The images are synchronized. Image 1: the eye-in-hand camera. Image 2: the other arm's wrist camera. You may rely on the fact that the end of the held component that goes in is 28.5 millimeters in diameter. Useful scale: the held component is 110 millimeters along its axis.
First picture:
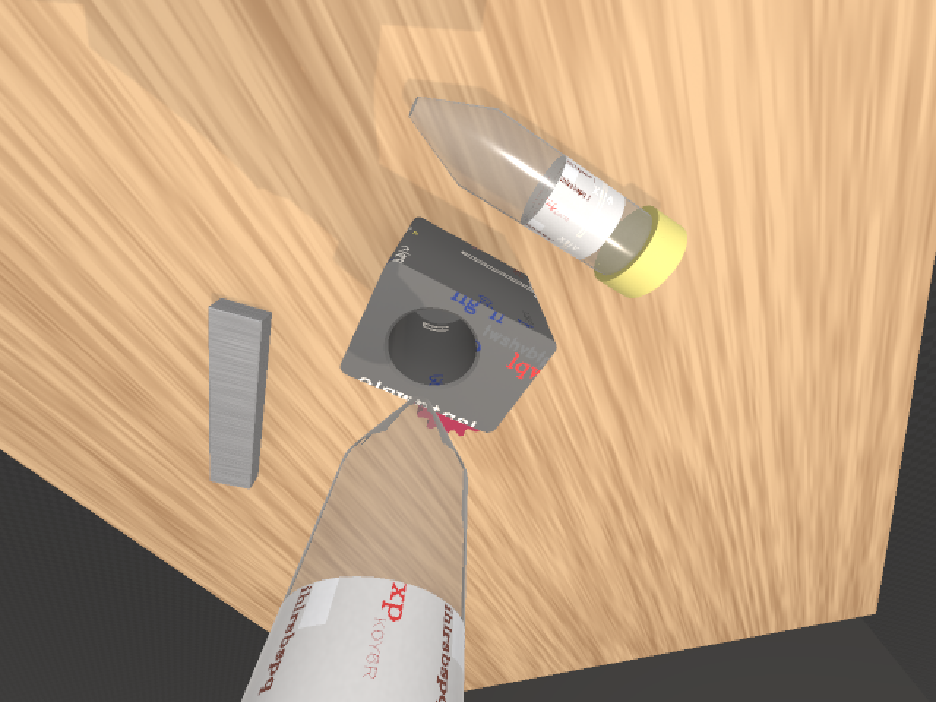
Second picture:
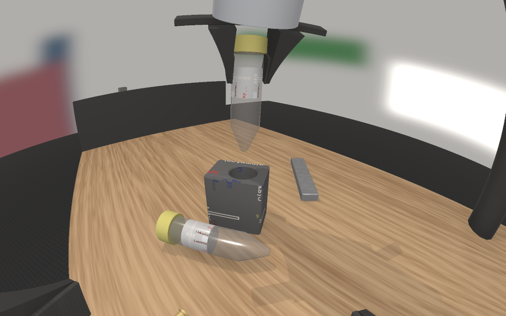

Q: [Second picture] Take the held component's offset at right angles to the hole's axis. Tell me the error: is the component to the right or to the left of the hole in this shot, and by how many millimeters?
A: To the right, 1 millimeter

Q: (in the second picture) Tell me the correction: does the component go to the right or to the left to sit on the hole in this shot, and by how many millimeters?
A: To the left, 1 millimeter

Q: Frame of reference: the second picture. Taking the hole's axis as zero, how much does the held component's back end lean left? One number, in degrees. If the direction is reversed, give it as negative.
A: -1

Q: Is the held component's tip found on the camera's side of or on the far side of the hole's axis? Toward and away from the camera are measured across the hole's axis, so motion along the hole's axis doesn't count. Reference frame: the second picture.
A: far side
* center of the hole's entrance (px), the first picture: (432, 351)
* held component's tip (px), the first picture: (419, 406)
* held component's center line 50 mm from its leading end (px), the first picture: (379, 598)
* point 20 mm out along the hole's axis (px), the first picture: (426, 387)
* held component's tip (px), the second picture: (244, 150)
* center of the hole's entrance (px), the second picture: (243, 172)
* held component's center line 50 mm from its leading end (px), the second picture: (246, 101)
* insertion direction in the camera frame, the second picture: [-0.03, 0.91, 0.40]
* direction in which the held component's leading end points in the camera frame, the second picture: [-0.05, 0.91, 0.41]
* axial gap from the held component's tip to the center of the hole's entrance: 0.022 m
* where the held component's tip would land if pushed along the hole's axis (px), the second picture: (244, 169)
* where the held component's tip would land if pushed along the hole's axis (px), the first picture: (426, 364)

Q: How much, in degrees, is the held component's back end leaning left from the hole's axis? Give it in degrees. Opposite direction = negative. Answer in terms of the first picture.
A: +1
